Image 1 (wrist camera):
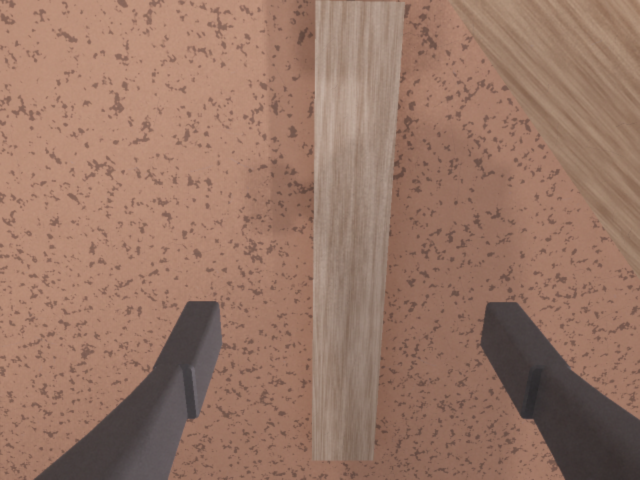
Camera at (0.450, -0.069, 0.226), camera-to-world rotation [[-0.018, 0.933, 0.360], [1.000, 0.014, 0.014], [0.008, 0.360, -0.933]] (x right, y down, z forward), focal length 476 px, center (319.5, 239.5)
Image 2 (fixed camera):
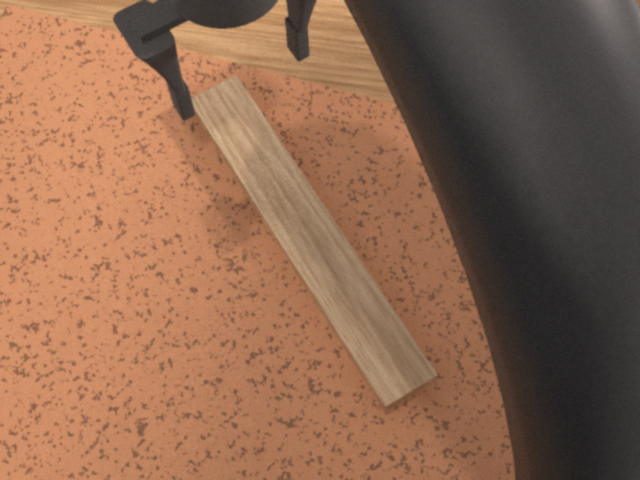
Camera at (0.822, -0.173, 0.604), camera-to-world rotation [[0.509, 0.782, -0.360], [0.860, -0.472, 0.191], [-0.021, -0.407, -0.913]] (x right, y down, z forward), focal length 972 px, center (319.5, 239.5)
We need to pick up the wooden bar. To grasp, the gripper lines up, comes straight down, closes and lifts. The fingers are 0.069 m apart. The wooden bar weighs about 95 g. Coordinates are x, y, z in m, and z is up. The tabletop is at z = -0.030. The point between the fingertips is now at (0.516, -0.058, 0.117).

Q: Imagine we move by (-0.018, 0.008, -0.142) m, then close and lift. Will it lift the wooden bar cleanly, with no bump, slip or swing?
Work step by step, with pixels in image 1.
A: Open fingertips: (285, 152) and (415, 153)
Their height above the table: 0.005 m
Way in: clear.
The fingers overlap it by 0.009 m from their tips.
Width at the pads: 0.040 m
Once gripped, the pads press on it head-on.
Weight: about 95 g
Center of mass: (349, 268), 0.065 m horizontally from the middle of where it's gripped
The pads can hold that.
Answer: Yes.
